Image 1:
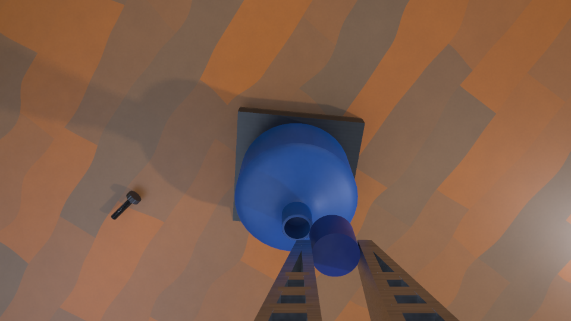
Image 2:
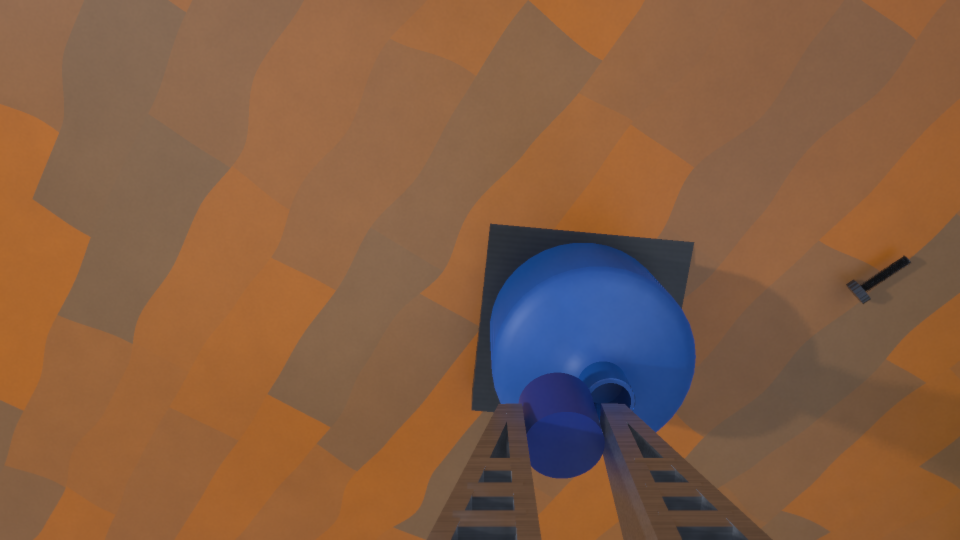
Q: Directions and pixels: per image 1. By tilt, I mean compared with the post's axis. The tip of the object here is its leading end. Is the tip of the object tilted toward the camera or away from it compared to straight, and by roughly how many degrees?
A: Away from the camera, 7.0°
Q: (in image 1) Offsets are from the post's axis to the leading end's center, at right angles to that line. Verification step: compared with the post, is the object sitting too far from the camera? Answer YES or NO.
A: YES
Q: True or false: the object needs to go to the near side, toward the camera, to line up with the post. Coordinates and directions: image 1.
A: True
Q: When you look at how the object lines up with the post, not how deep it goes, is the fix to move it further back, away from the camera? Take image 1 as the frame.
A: No
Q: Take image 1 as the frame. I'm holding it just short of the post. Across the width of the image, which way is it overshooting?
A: To the right.
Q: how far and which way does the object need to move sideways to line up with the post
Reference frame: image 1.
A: 12.6 mm left
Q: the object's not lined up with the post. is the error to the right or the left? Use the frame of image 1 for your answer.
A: to the right
